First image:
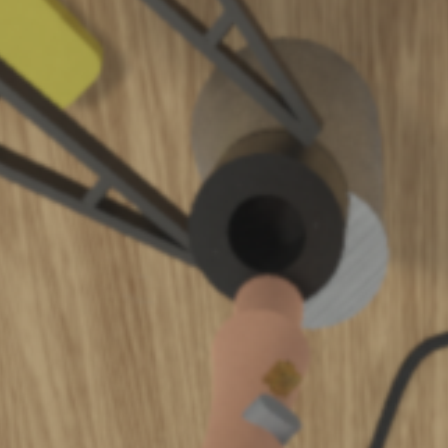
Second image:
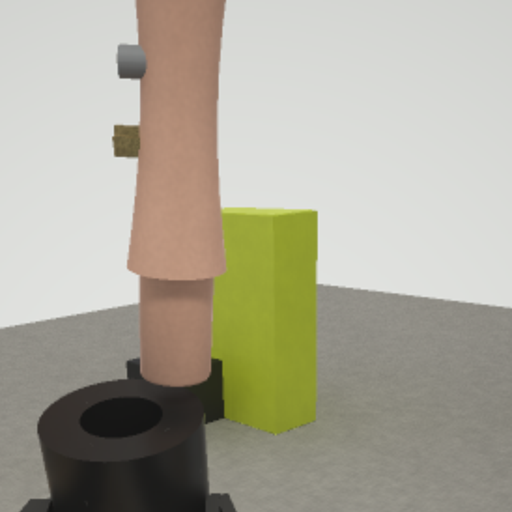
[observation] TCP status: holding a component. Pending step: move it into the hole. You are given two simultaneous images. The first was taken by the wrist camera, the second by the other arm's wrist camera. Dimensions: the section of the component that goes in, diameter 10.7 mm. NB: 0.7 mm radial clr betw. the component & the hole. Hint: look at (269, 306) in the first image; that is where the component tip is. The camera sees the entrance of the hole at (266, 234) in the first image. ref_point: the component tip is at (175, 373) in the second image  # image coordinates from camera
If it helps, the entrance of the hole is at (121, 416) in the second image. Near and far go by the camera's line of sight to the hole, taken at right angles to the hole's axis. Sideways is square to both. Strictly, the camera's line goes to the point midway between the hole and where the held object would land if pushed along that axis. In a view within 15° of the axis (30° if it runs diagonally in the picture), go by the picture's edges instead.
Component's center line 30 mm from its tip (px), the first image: (252, 403)
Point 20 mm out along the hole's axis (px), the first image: (252, 271)
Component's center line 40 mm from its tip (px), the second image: (179, 79)
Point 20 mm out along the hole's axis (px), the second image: (103, 284)
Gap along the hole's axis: 3.1 mm
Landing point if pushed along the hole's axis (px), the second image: (176, 391)
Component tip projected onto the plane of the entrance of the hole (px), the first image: (271, 300)
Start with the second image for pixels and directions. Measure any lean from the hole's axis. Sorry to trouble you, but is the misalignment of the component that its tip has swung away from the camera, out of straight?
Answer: No
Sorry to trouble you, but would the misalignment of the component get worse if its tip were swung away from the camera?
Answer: No
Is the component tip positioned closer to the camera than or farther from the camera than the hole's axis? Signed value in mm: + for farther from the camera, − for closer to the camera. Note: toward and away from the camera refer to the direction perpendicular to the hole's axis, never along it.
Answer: 5.9
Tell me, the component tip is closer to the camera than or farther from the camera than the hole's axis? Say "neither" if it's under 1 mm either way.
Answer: Farther
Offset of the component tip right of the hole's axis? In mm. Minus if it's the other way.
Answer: 8.7
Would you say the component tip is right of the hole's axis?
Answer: Yes
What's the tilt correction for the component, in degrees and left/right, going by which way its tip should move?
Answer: 6° right
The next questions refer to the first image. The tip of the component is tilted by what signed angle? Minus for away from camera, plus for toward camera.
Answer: +7°
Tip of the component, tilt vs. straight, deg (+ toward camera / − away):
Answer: 7°
